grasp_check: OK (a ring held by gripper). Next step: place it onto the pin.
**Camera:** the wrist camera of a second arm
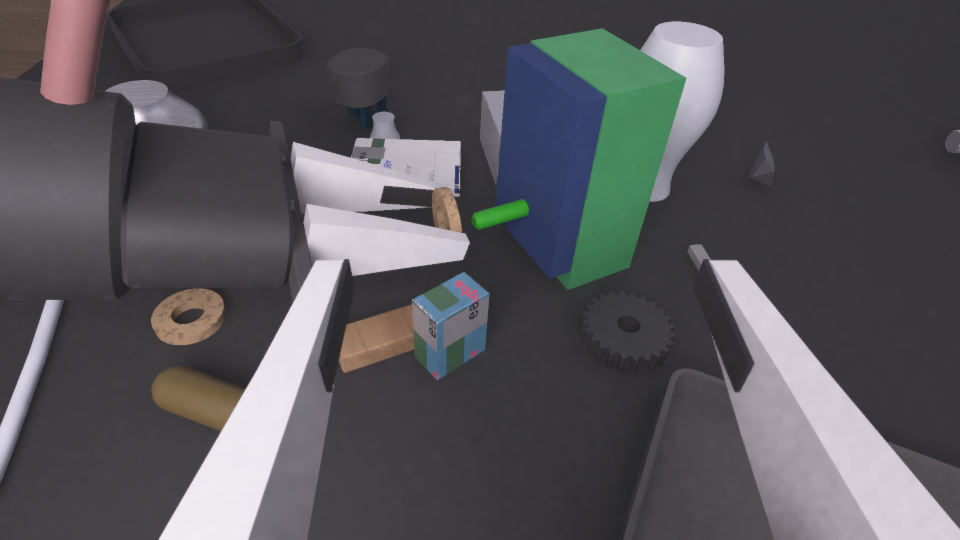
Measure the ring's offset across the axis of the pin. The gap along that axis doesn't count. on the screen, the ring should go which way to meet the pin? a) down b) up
a
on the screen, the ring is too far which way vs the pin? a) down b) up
b
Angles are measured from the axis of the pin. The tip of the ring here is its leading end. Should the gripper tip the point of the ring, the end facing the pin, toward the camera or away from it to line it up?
Away from it
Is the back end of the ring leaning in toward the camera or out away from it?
away
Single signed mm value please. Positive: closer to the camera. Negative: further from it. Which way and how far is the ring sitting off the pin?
3
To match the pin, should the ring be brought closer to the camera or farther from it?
Farther
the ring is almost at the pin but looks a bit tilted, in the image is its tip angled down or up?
its tip is angled down.
